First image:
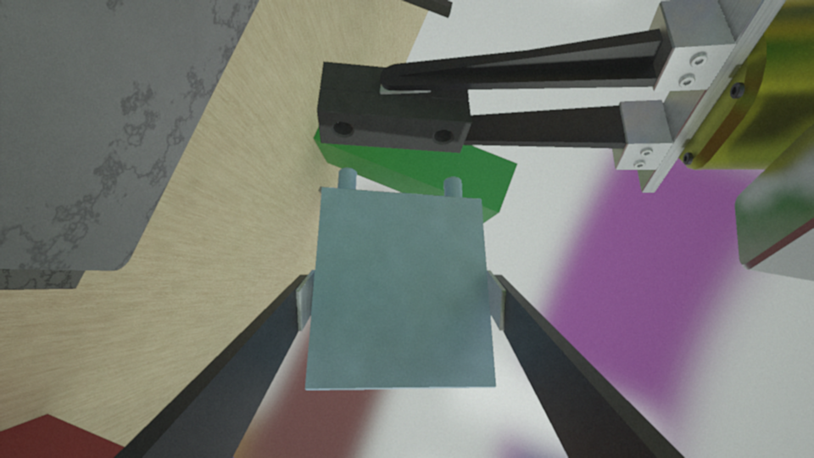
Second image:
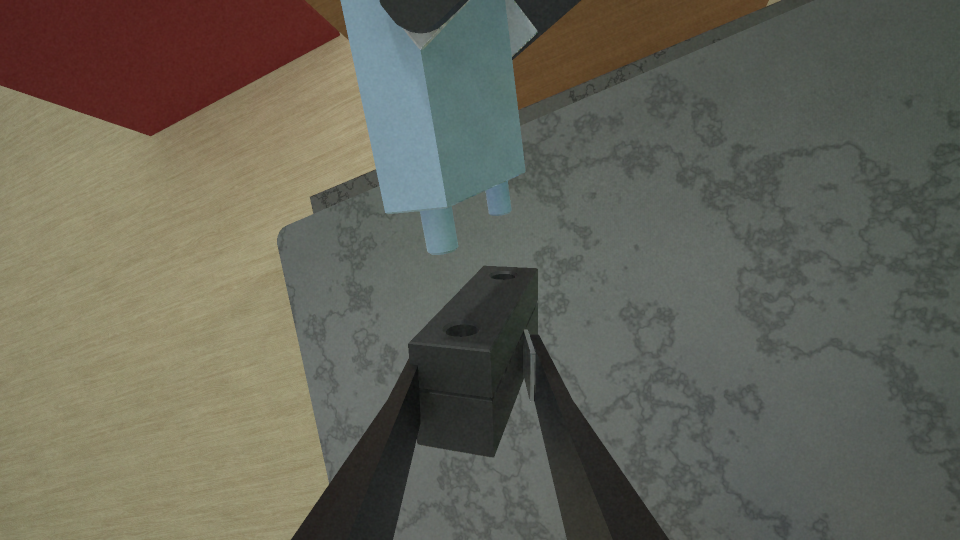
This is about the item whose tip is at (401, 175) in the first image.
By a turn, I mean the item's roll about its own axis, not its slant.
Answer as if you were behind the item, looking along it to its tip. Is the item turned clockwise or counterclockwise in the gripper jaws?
clockwise
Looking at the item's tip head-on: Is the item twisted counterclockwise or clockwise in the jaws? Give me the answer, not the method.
counterclockwise
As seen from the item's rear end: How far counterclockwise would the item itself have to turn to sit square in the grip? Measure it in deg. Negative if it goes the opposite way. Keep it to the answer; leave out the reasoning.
10
